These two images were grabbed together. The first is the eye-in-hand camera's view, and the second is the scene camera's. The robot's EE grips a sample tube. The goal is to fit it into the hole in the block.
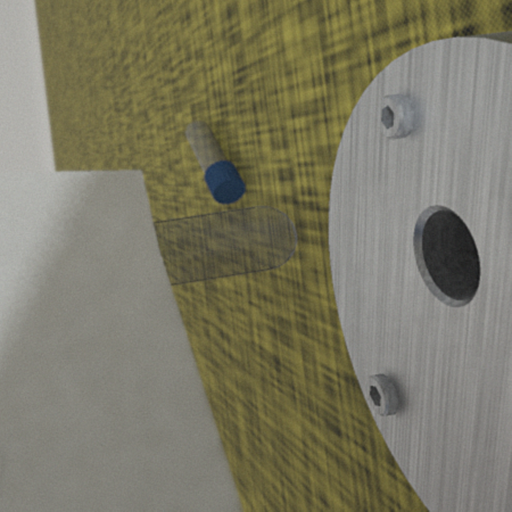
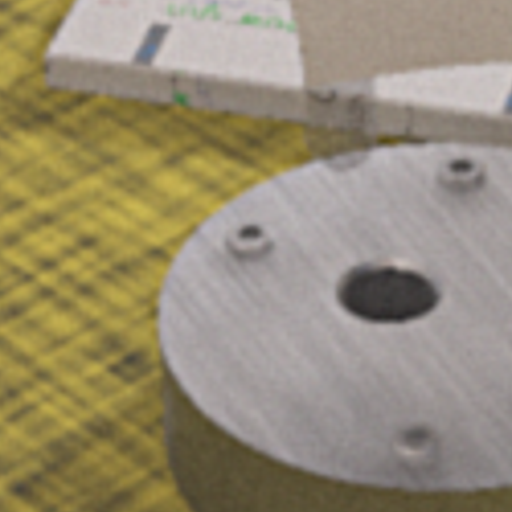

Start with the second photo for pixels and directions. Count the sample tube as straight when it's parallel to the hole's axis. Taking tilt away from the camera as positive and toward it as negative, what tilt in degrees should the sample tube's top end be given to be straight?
+2°
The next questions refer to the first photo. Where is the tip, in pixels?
(293, 233)
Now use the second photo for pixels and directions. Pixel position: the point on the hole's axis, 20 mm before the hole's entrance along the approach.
(387, 161)
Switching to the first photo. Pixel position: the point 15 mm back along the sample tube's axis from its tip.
(185, 250)
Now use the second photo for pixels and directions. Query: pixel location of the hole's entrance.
(389, 291)
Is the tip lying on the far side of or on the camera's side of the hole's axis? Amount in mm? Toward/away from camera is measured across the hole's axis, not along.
far side, 1.8 mm
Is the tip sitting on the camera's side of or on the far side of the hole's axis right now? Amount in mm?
far side, 1.8 mm
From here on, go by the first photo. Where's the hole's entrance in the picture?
(444, 255)
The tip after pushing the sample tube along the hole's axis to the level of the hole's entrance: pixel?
(425, 215)
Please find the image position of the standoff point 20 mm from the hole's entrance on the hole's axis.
(299, 275)
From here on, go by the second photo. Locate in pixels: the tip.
(340, 161)
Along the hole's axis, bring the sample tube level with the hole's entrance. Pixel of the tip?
(343, 283)
